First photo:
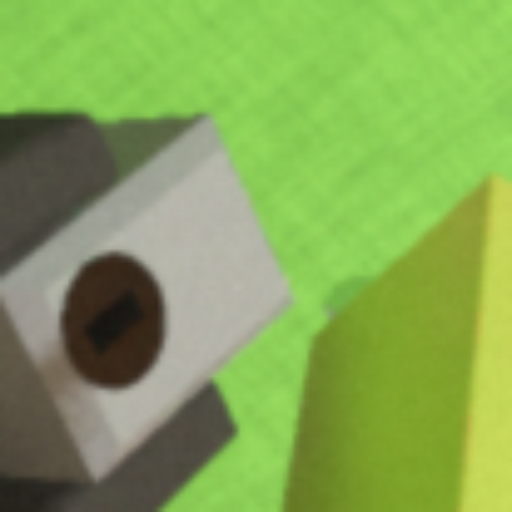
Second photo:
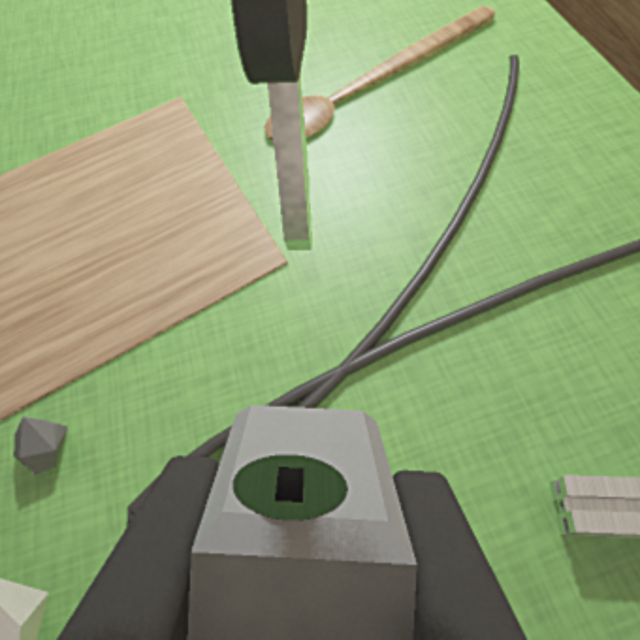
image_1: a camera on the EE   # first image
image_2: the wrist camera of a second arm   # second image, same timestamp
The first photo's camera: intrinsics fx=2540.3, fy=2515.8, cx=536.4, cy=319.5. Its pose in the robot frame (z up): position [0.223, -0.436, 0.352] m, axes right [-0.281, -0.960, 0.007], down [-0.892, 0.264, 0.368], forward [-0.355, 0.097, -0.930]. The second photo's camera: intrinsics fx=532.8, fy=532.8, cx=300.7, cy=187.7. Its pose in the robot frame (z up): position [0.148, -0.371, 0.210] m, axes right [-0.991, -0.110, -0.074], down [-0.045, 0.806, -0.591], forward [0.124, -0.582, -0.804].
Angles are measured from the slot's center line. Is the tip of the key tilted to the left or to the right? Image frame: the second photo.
The tip is tilted to the right.
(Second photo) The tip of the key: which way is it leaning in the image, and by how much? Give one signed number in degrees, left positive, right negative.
-6°
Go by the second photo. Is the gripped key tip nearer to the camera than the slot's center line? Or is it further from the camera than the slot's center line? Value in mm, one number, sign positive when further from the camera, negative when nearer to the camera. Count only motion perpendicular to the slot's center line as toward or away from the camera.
4
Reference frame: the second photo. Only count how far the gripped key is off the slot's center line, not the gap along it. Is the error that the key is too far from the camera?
Yes
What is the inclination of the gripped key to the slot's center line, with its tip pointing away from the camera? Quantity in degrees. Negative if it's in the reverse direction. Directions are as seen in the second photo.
30
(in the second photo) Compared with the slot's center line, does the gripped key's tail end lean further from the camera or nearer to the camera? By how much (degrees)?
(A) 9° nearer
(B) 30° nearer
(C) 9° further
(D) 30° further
B
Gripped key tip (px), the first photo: [351, 294]
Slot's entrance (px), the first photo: [114, 321]
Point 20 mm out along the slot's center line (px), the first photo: [277, 322]
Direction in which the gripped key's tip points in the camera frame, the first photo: [-0.37, -0.19, 0.91]
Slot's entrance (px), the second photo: [290, 484]
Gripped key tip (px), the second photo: [300, 245]
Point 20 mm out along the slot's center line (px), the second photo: [298, 297]
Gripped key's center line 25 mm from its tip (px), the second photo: [280, 22]
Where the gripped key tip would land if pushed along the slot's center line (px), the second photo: [290, 463]
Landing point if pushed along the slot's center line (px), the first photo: [144, 294]
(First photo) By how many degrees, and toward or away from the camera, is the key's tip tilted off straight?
28 degrees, away from the camera.
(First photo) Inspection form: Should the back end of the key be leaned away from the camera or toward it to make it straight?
The back end should be leaned 28° away from the camera.
